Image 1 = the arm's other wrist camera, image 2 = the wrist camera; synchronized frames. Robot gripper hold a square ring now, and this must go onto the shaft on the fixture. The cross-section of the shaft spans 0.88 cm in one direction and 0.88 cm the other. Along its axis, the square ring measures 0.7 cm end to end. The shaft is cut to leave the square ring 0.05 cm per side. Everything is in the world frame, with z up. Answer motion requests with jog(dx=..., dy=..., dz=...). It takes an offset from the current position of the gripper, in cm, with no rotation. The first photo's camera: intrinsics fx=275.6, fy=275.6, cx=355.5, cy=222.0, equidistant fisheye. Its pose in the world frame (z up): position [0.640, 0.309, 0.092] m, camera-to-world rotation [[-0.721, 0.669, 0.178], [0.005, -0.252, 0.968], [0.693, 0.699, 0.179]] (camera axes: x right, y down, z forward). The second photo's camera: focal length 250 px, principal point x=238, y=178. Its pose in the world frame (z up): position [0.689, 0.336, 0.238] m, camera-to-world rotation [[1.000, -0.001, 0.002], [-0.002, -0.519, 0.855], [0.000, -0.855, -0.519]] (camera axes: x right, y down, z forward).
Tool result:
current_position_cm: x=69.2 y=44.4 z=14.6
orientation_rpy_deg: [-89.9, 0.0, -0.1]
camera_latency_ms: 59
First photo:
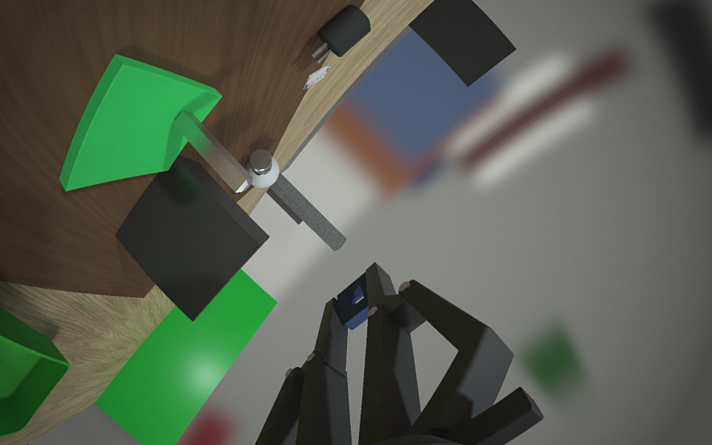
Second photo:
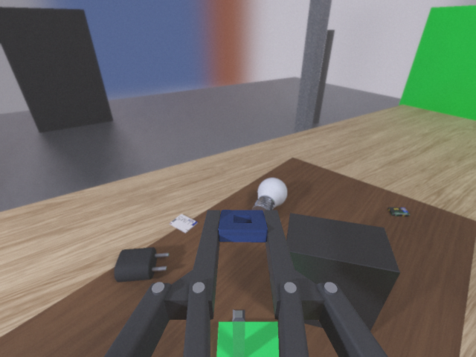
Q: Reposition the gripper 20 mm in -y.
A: jog(dx=0.0, dy=-2.0, dz=0.0)
